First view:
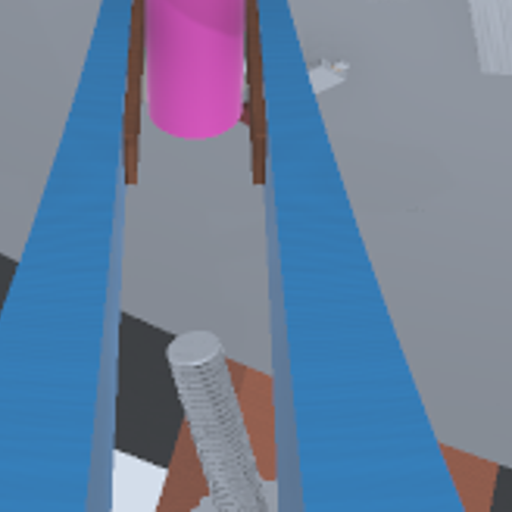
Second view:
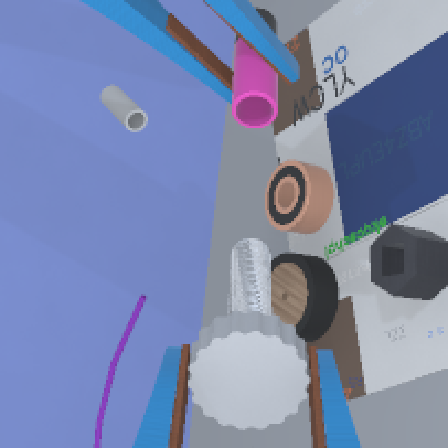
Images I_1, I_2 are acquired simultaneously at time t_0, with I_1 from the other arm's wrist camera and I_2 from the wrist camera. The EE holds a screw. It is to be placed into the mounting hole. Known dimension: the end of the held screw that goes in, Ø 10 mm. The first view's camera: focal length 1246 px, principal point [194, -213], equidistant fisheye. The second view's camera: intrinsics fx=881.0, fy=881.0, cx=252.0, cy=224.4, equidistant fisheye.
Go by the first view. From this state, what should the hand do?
Tilt the screw's tail end 13 deg to the left and 15 deg further from the camera, pivoting on its leading end. Then push it straight in.
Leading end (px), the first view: [192, 346]
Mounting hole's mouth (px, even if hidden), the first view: [194, 109]
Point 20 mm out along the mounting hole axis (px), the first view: [194, 204]
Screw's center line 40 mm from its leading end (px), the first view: [239, 499]
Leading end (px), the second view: [251, 254]
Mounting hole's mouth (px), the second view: [254, 111]
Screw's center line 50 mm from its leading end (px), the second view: [248, 371]
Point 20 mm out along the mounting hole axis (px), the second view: [253, 155]
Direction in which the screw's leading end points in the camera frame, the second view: [0.01, -0.43, 0.90]
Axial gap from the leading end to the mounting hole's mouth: 57.2 mm
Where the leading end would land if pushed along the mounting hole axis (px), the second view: [254, 112]
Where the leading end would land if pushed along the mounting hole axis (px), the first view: [192, 107]
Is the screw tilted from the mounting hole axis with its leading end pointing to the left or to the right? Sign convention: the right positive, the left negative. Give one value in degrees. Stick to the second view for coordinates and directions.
0
